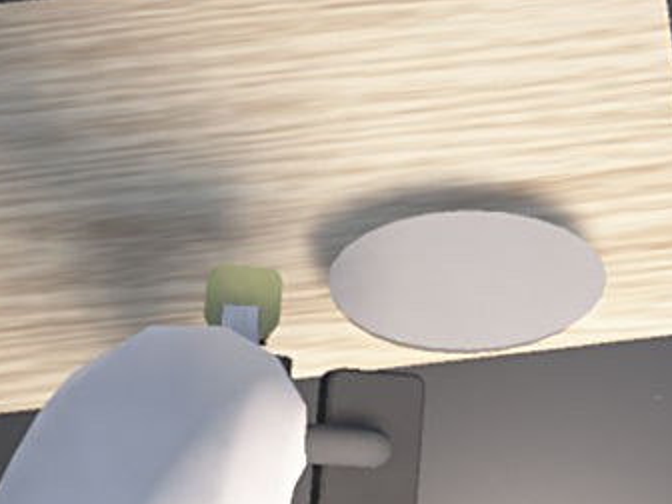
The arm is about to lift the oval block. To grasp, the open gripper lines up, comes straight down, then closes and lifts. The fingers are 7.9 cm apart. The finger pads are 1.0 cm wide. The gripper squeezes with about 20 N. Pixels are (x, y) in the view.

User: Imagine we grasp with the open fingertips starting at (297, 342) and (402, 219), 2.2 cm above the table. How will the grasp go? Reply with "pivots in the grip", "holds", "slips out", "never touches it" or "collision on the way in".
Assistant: collision on the way in
